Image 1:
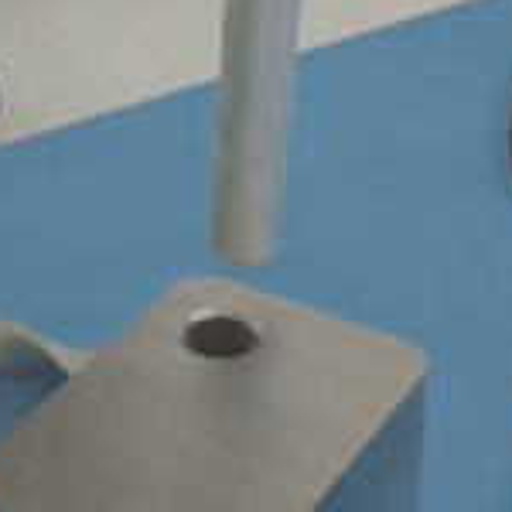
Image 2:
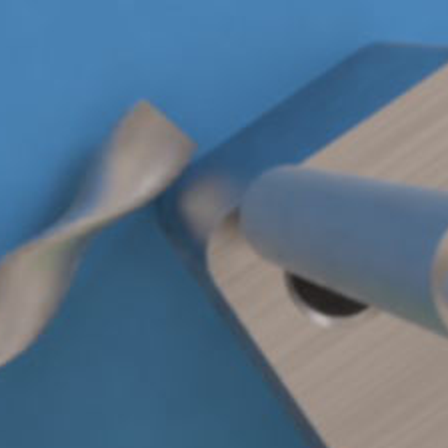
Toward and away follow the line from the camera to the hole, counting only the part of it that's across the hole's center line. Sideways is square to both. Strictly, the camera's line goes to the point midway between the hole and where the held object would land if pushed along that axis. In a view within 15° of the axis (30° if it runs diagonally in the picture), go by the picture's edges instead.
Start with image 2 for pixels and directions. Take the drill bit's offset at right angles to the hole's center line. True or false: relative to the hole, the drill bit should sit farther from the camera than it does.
True

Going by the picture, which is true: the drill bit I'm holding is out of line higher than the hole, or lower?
higher

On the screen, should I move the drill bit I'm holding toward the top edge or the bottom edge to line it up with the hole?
bottom

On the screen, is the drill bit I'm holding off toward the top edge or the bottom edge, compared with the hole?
top

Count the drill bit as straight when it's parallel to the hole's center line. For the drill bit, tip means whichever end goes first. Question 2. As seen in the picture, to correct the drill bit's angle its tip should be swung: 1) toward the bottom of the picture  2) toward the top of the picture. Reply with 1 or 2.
2
